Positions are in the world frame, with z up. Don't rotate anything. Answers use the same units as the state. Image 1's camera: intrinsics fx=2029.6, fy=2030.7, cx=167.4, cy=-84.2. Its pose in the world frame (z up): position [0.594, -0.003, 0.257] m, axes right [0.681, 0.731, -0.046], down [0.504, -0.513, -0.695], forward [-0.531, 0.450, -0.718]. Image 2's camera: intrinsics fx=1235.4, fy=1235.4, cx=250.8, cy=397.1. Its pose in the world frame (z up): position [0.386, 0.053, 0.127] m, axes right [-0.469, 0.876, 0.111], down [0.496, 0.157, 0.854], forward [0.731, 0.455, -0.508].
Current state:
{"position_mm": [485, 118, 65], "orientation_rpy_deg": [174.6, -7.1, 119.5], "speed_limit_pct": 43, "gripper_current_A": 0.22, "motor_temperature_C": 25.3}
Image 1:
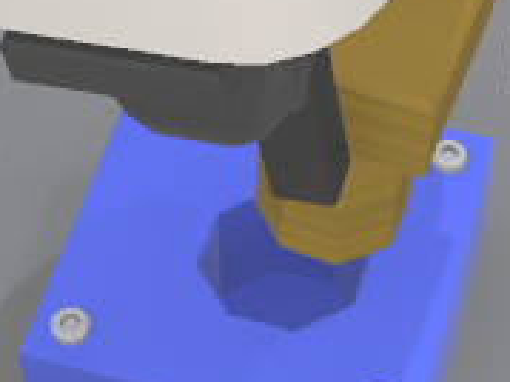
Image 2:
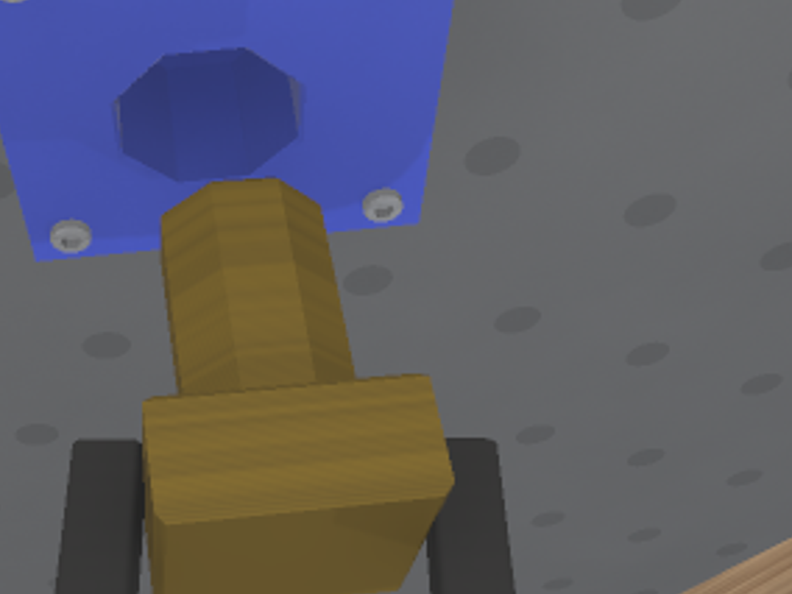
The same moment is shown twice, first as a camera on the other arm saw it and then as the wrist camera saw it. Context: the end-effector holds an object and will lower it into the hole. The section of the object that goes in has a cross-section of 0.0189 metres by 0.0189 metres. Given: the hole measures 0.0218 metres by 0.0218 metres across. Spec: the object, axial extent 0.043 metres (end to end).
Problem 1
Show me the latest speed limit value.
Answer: 43%
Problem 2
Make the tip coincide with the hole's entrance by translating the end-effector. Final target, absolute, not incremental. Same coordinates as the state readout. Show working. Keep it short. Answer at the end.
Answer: Now at [485, 118, 65]
Move by [-4, -5, -11]
x: 485 - 4 = 481
y: 118 - 5 = 113
z: 65 - 11 = 54
Answer: [481, 113, 54]
